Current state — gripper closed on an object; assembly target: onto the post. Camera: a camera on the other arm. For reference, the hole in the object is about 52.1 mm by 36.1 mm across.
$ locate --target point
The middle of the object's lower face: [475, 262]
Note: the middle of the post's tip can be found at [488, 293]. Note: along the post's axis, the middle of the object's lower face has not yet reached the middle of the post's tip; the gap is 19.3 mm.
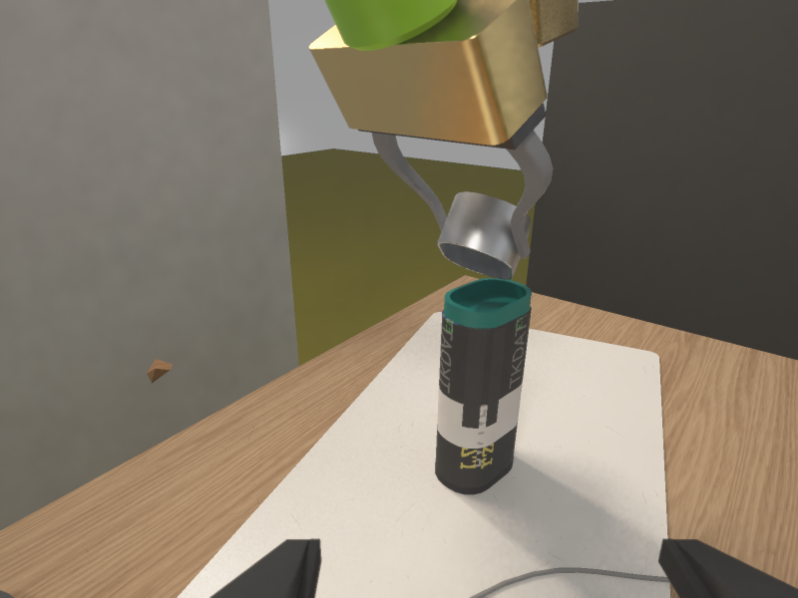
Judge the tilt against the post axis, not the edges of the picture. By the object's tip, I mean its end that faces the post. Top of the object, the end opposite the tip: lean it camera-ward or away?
Camera-ward

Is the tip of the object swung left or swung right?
It's swung left.

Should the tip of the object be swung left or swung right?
It should be swung right.

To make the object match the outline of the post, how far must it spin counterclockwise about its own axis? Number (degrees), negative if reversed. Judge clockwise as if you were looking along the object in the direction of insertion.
-28.0

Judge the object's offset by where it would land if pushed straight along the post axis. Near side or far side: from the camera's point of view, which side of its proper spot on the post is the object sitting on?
Near side

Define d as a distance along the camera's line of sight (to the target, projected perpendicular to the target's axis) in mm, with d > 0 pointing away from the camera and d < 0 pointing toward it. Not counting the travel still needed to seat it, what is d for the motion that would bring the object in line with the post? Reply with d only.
6.1

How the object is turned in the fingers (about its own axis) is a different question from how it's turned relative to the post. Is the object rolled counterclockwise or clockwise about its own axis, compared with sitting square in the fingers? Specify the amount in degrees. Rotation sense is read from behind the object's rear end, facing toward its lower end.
26.6° counterclockwise

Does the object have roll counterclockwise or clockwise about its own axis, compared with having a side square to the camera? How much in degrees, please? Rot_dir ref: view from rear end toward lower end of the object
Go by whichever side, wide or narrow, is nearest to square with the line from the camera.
8.5° clockwise
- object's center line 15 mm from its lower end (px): [485, 234]
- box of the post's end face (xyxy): [444, 277, 531, 312]
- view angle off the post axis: 67.4°
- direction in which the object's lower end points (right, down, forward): [-0.36, 0.93, -0.07]
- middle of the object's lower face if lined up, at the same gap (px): [491, 259]
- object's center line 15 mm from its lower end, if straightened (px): [477, 233]
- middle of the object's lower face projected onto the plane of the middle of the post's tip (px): [473, 297]
